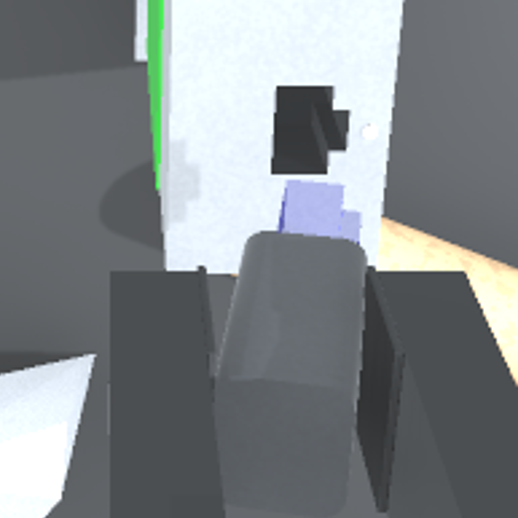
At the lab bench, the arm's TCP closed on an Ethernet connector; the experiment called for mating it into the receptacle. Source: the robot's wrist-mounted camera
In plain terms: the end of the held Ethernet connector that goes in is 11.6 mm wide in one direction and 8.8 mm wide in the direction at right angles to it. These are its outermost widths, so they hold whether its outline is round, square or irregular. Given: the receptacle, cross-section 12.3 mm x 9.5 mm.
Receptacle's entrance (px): (302,131)
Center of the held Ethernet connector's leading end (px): (312,224)
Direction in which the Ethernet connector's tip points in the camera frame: [0.20, -0.44, 0.88]
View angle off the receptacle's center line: 27°
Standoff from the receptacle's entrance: 16.1 mm
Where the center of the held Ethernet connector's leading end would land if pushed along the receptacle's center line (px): (295,162)
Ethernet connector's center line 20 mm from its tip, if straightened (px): (338,318)
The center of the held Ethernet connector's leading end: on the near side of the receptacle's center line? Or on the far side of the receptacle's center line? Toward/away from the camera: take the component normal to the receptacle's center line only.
Far side
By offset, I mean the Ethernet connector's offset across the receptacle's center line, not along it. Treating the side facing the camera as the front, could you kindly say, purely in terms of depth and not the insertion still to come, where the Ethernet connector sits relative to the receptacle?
Behind it
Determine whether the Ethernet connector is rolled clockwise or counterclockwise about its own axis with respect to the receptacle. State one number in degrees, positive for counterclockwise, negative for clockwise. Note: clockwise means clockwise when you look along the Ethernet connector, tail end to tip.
0
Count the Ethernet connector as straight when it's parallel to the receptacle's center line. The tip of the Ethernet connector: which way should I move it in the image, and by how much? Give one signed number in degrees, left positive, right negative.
11°
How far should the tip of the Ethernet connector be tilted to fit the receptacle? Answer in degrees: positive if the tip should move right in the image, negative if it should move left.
-11°
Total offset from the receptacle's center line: 4.5 mm
